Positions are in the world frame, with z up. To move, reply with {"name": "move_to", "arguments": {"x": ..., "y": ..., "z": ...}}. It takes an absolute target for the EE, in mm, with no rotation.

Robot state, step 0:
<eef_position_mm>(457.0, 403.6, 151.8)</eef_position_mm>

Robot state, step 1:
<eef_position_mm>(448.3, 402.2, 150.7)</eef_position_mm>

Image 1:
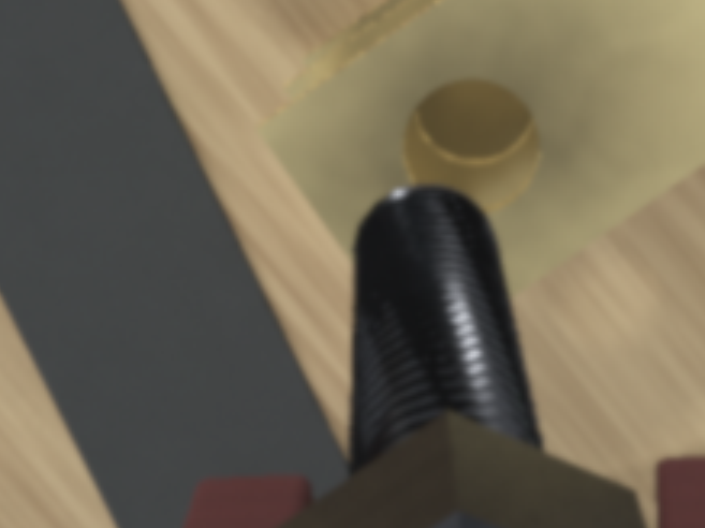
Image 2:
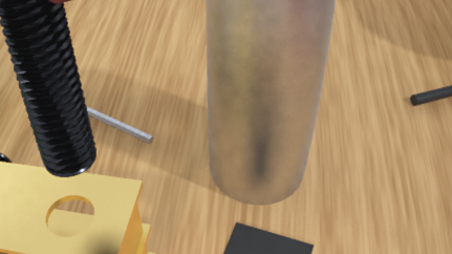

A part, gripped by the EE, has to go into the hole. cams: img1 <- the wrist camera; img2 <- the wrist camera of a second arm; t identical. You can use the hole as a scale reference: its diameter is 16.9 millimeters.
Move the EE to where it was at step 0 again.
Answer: {"name": "move_to", "arguments": {"x": 457.0, "y": 403.6, "z": 151.8}}
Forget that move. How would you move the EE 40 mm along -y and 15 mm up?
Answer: {"name": "move_to", "arguments": {"x": 448.3, "y": 362.2, "z": 165.7}}
